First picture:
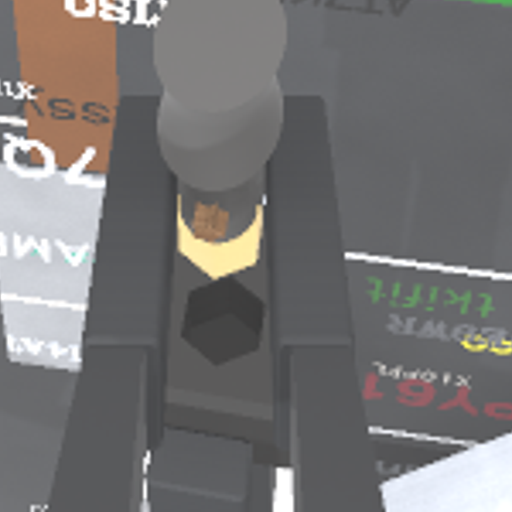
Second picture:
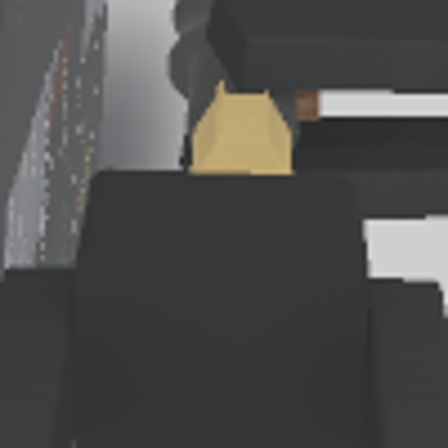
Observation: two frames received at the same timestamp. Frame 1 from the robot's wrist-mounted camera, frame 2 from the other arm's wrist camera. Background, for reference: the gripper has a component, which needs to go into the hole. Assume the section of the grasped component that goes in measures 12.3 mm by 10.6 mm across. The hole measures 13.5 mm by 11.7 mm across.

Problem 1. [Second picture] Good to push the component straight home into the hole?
Yes. It's lined up and straight, so push it straight in.
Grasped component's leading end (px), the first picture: (221, 238)
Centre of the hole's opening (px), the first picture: (223, 319)
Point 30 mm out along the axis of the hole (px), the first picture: (222, 205)
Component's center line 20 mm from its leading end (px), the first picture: (221, 152)
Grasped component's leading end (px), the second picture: (241, 178)
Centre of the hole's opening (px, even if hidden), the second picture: (242, 288)
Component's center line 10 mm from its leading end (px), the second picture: (242, 135)
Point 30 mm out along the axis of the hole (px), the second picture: (245, 143)
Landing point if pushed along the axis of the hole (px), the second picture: (239, 286)
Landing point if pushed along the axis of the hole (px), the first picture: (222, 317)
